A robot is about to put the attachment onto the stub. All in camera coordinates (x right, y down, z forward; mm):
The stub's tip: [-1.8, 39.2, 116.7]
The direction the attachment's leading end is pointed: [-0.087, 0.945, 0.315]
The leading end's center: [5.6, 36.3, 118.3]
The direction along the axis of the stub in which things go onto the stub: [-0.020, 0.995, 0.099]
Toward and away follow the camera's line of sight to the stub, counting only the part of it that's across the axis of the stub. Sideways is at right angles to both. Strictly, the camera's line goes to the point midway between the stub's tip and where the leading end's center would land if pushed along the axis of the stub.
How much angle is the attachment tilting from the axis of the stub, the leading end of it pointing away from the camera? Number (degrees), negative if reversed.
13
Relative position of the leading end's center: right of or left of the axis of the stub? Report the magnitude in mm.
right, 7 mm
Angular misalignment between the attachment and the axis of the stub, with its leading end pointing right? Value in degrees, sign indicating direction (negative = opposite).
-4
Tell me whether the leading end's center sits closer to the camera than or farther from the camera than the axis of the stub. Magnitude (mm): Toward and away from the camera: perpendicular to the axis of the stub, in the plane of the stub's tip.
farther, 2 mm
